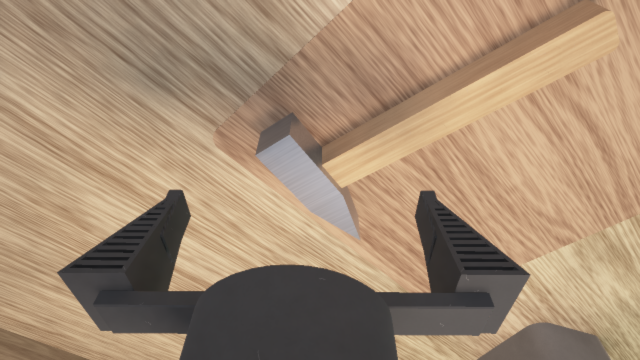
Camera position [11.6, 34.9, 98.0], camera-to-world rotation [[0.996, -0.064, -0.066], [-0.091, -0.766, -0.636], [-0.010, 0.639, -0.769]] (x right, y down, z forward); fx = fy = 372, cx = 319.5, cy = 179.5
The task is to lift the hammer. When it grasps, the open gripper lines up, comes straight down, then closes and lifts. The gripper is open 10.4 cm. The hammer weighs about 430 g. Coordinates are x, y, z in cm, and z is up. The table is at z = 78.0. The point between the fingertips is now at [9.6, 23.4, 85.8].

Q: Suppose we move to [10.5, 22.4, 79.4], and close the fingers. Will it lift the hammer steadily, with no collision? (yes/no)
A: no

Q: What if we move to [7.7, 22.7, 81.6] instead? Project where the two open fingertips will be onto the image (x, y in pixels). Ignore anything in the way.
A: [178, 163] and [365, 163]

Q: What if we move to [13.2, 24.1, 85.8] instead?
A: [261, 188] and [500, 188]

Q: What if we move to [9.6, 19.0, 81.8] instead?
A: [228, 212] and [399, 212]
